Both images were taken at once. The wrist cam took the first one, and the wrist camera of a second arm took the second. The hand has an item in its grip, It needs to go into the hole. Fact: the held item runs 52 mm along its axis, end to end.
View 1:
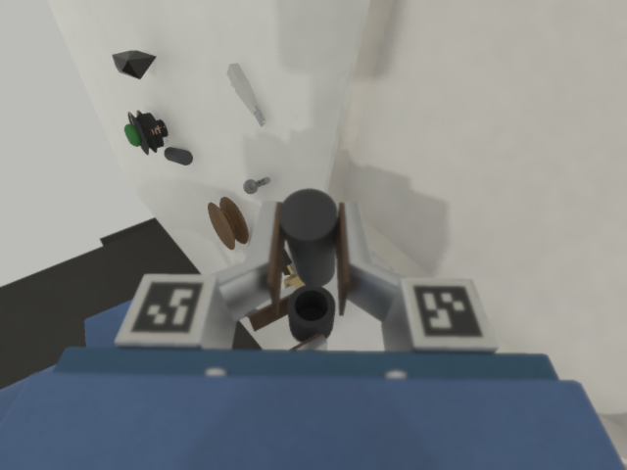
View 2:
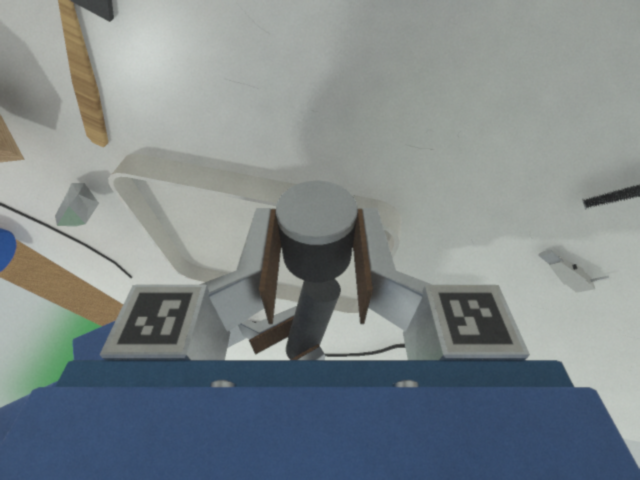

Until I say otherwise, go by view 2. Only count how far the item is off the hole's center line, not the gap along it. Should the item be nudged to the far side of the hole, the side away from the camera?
No
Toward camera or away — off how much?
3 mm away from the camera.
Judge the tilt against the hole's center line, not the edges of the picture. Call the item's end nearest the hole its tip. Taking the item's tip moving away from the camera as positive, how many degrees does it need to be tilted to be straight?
-11°
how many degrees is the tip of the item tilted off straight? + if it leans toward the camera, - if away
-11°
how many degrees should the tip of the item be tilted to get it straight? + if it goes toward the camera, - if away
+11°
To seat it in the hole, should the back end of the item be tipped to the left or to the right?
right
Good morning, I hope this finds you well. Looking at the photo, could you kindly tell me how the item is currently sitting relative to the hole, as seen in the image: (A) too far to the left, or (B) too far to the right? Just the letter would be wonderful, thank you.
B
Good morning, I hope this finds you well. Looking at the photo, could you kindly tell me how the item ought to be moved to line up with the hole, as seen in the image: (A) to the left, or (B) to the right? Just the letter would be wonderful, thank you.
A
